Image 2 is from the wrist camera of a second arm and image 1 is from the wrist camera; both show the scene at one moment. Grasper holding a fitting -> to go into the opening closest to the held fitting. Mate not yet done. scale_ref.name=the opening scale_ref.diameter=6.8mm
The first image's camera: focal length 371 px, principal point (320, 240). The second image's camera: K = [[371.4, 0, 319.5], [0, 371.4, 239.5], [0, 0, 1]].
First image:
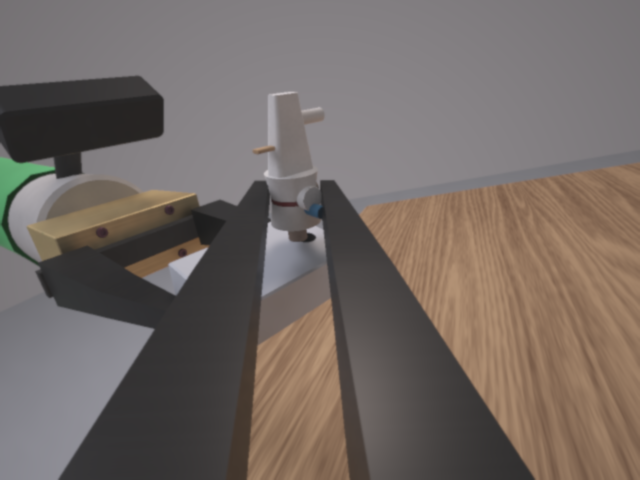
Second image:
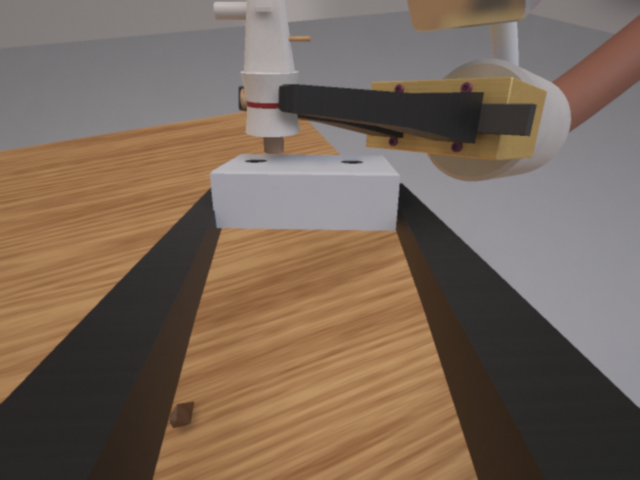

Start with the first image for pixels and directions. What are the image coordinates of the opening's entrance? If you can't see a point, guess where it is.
(306, 237)
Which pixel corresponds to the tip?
(298, 238)
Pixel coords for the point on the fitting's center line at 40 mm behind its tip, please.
(284, 112)
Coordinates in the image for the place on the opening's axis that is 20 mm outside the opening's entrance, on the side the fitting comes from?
(306, 183)
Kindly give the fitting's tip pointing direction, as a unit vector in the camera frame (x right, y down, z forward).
[0.07, 0.90, 0.43]
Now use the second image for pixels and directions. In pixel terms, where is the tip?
(274, 151)
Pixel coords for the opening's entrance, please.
(256, 161)
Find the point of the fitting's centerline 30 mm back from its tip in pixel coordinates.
(268, 43)
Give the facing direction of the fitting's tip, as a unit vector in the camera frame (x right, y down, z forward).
[0.00, 0.88, 0.47]
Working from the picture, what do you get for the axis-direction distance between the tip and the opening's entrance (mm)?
2.6 mm
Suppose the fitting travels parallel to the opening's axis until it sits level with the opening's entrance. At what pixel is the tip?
(274, 160)
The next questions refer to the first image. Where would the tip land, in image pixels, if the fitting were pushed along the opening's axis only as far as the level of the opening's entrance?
(298, 245)
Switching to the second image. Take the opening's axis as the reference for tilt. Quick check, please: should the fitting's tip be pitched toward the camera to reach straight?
Yes
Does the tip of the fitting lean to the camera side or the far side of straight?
It leans to the far side, by 7°.
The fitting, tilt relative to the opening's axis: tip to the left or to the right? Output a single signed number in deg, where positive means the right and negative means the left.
1
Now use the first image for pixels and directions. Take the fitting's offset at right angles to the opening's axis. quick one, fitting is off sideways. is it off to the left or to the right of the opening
to the left
